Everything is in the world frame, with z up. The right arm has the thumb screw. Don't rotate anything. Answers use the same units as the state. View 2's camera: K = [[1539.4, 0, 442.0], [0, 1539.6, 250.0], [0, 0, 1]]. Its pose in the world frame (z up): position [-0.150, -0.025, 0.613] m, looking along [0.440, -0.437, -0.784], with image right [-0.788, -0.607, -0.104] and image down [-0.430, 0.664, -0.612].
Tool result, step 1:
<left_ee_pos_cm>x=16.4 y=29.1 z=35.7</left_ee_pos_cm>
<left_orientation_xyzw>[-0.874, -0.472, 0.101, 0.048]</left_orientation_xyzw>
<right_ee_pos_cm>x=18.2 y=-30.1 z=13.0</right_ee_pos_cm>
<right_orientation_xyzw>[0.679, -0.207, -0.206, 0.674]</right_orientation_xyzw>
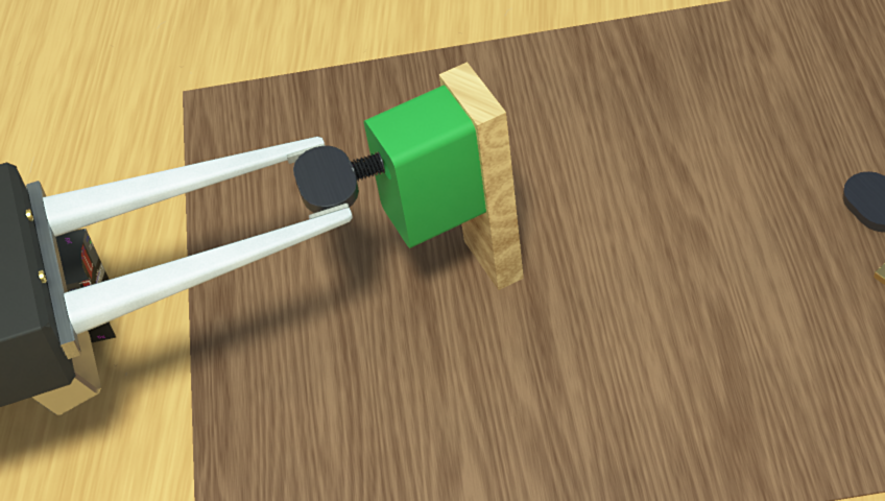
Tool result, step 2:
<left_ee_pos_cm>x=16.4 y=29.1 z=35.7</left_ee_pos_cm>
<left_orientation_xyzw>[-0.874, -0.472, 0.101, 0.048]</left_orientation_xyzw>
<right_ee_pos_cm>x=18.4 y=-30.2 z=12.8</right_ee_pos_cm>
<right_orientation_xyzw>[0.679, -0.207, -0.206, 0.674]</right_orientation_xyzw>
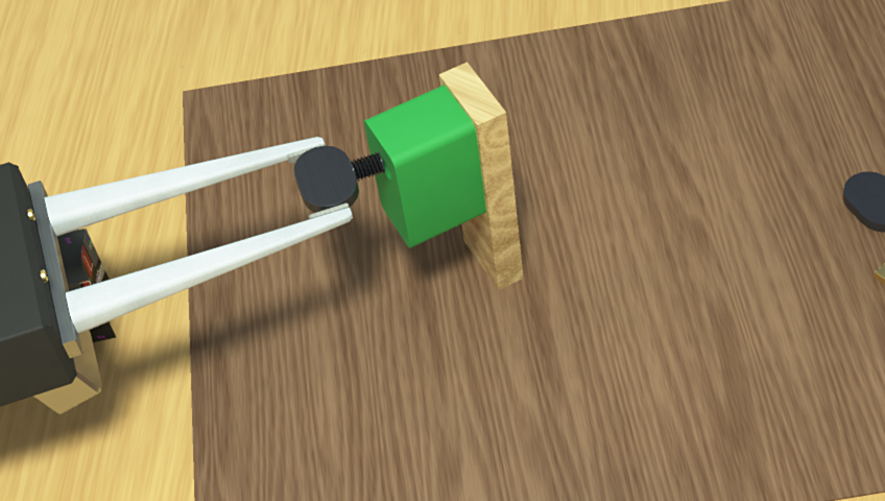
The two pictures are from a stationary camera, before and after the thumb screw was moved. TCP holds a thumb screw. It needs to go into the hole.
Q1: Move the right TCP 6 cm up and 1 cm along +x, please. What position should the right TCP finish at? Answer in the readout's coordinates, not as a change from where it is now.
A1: x=19.4 y=-30.2 z=18.8
